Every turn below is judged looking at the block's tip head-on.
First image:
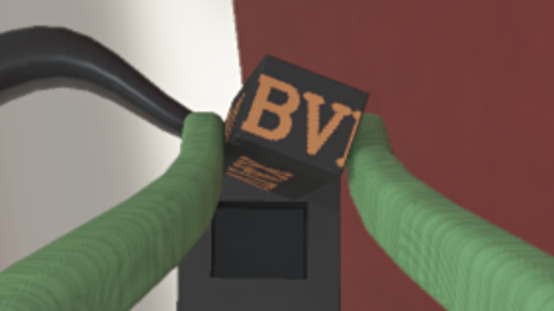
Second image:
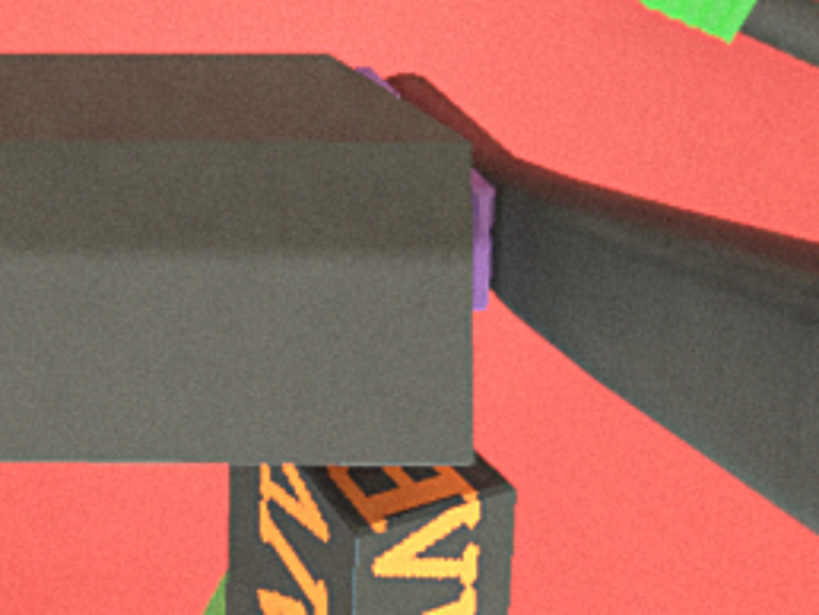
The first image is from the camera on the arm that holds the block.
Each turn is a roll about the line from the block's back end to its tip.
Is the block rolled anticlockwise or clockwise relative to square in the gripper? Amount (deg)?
anticlockwise, 18.9 degrees
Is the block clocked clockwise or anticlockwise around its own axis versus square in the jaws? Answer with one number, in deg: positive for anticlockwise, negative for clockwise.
18.9
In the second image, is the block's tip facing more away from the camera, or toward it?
toward
